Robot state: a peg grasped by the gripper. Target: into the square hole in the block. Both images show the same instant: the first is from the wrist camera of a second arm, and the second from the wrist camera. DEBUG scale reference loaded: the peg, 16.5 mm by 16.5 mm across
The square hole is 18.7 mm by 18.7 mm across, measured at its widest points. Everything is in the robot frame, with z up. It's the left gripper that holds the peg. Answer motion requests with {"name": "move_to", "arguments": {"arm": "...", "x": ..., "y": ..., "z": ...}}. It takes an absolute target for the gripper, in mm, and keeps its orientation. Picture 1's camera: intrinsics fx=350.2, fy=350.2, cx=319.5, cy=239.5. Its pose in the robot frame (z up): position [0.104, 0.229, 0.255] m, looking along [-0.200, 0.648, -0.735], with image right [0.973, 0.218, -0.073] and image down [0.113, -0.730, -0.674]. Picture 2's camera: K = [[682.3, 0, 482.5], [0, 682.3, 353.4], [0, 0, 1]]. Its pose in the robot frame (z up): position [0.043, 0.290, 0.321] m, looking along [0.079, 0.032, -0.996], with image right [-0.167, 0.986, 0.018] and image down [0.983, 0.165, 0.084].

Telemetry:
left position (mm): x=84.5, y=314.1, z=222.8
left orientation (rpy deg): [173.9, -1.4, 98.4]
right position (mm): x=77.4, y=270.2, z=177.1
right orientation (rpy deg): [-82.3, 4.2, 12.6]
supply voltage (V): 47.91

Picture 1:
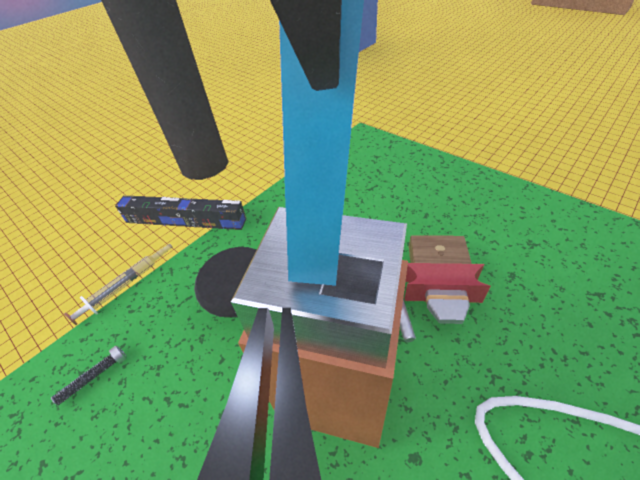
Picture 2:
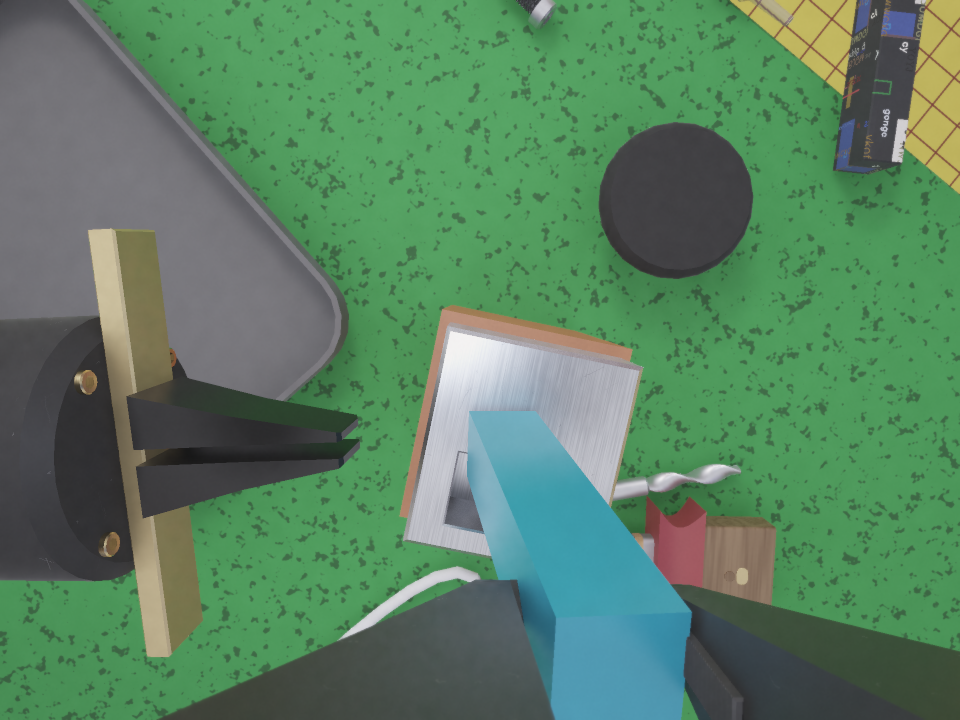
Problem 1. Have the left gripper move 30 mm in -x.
{"name": "move_to", "arguments": {"arm": "left", "x": 54.5, "y": 314.1, "z": 222.8}}
